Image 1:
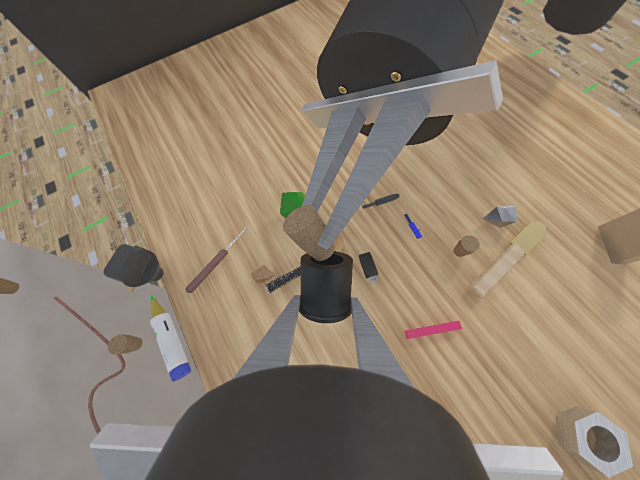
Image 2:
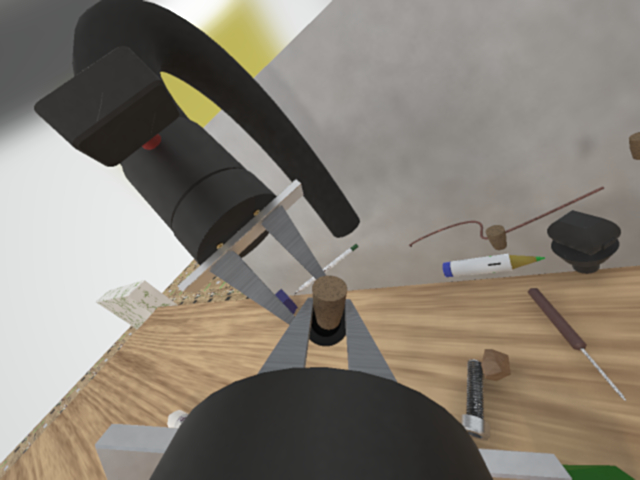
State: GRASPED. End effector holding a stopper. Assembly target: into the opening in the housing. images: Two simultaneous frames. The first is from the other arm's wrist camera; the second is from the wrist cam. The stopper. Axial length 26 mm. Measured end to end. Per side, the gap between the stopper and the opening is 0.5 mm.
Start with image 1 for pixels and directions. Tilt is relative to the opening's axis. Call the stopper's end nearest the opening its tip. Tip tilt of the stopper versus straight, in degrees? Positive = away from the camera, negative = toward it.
+30°
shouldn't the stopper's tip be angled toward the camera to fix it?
yes
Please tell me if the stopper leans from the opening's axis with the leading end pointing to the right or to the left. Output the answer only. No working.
right
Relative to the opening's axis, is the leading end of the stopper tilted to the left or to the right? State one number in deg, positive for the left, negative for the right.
-29
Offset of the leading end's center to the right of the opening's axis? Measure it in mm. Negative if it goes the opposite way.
-1.7
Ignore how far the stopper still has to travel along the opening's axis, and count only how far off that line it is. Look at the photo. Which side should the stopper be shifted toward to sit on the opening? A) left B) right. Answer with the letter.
B
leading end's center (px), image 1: (323, 250)
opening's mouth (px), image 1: (326, 258)
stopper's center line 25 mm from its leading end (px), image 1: (299, 220)
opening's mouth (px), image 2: (325, 320)
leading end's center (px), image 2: (328, 319)
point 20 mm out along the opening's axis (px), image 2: (325, 322)
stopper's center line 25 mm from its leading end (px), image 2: (329, 288)
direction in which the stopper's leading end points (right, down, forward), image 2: [-0.01, 0.82, 0.57]
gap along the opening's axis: 4.3 mm
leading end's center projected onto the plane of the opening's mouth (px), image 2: (328, 319)
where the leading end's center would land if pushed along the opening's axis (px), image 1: (323, 258)
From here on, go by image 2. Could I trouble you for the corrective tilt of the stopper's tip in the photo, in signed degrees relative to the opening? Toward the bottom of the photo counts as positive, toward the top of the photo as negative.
-41°
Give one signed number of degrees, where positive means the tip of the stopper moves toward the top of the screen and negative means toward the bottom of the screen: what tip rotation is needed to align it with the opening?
41
